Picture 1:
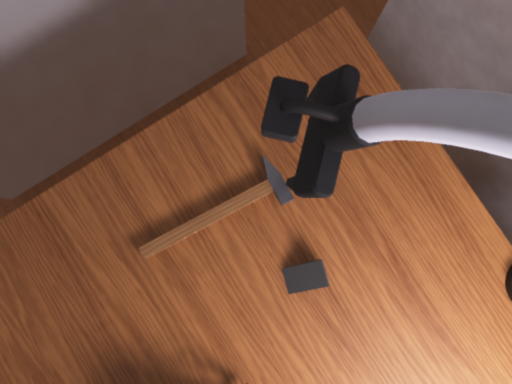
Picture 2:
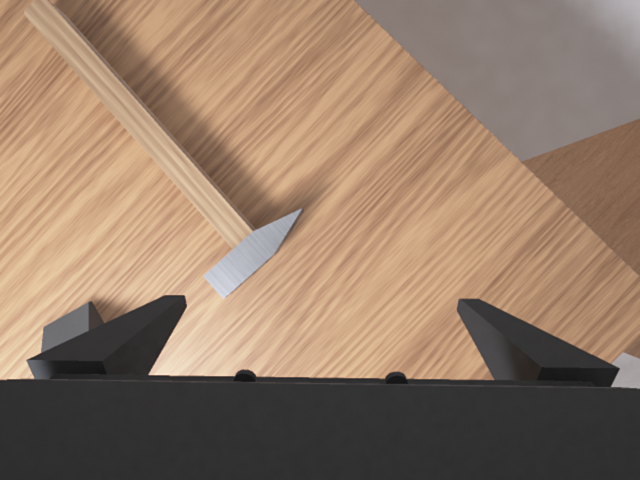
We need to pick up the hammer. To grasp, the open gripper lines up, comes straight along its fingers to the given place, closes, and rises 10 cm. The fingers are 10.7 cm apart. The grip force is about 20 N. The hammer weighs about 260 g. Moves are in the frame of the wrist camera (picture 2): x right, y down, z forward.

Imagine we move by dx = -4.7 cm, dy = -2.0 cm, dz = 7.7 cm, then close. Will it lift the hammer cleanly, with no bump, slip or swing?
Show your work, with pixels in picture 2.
Open fingertips: [169, 245] and [330, 247]
Their height above the table: 2.7 cm
Way in: clear.
Between the pads: nothing. They close 0.5 cm short of it.
Answer: No.
